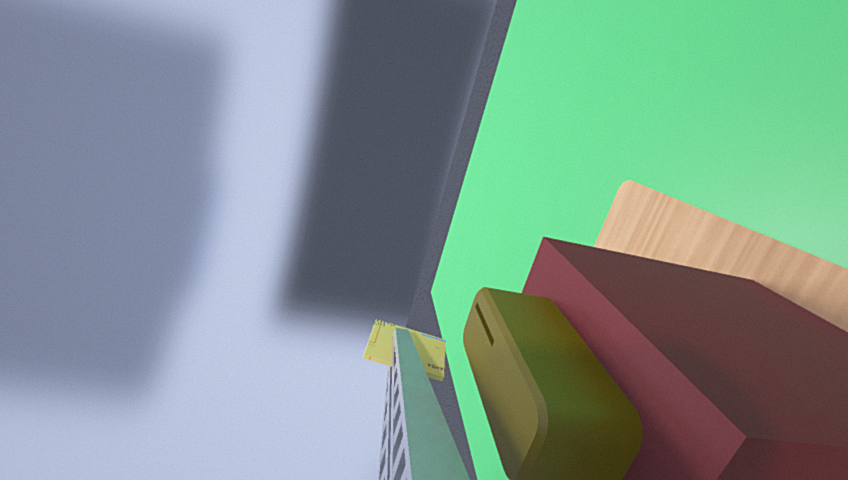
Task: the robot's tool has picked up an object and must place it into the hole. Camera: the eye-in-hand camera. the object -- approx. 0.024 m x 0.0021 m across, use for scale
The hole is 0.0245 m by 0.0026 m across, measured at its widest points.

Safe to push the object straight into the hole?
Not yet. Tilt the object's rear end 8° down in the image and 8° closer to the camera, pivoting on its leading end. Move the object 15.6 mm up in the image and 26.6 mm closer to the camera. Then slide it straight in.
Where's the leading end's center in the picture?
(444,359)
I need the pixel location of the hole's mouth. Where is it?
(483,322)
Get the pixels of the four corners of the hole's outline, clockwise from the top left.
(477,301), (494,340), (492,347), (475,307)
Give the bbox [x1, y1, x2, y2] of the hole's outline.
[475, 301, 494, 347]
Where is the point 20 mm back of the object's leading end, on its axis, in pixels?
(397,345)
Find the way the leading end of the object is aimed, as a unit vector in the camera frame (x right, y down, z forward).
[0.96, 0.29, 0.04]
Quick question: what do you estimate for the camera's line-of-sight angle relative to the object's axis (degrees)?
81
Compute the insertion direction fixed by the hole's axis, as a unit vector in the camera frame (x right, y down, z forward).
[0.96, 0.19, 0.21]
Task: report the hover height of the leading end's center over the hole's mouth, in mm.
5.1
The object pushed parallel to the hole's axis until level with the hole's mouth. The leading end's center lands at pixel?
(456,360)
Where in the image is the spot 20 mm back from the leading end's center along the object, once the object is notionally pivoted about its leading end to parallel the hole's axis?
(397,353)
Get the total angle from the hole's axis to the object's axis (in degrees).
11
